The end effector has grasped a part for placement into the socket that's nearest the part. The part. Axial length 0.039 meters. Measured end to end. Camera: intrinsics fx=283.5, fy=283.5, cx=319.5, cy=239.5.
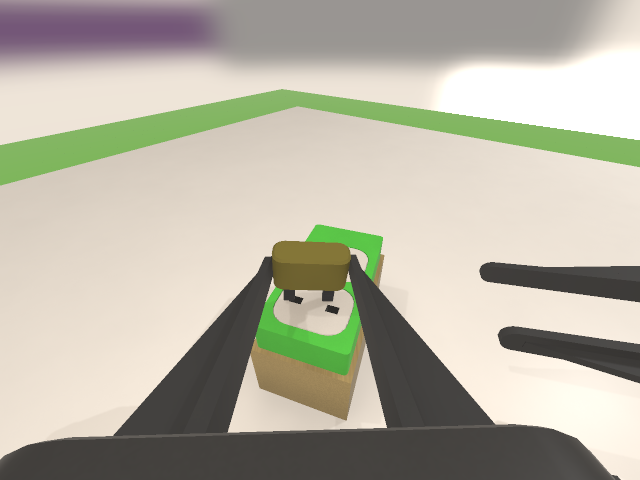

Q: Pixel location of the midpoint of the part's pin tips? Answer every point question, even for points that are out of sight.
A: (308, 298)
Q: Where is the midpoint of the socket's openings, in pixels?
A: (314, 304)
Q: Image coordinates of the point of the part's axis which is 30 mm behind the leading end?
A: (310, 263)
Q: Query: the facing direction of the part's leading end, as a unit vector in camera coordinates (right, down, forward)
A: [-0.07, 0.74, 0.67]
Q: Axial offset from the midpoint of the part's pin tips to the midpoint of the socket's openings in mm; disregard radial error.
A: 1.3 mm
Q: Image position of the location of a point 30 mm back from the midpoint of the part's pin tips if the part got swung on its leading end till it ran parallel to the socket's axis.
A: (306, 259)
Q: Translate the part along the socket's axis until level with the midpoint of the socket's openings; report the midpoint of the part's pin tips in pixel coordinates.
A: (308, 300)
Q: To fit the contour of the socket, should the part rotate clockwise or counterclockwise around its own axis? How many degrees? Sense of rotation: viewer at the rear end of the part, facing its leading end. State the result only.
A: clockwise, 21°
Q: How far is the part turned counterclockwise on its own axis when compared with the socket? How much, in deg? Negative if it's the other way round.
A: 21
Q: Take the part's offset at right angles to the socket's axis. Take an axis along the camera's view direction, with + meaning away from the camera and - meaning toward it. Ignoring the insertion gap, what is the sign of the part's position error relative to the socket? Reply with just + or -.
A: +
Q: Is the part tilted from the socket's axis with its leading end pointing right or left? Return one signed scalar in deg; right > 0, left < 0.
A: -4
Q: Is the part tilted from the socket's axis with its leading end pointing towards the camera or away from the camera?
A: away
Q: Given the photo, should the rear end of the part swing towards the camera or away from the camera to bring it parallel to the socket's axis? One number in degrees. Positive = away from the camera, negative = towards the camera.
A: 6
